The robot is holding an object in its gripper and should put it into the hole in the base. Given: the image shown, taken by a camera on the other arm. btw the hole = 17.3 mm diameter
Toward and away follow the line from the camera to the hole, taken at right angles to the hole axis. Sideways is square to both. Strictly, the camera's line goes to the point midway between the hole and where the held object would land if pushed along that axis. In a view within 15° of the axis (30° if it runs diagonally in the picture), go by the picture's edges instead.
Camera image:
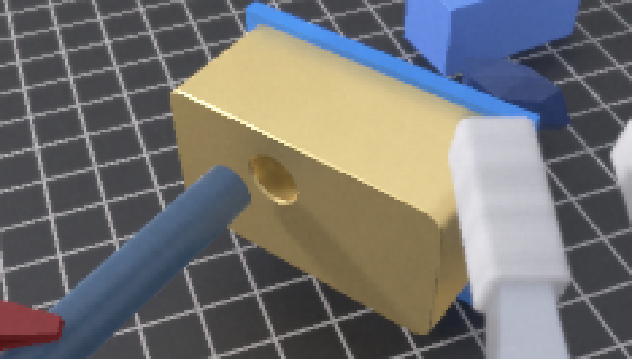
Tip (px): (230,187)
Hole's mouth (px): (272,179)
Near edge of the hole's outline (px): (284,169)
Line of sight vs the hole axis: 57°
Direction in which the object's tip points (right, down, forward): [0.61, -0.58, 0.54]
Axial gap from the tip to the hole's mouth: 9.6 mm
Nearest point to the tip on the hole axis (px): (253,198)
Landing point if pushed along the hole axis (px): (249,169)
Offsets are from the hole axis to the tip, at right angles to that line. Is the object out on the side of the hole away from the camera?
Yes
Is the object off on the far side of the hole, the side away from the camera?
Yes
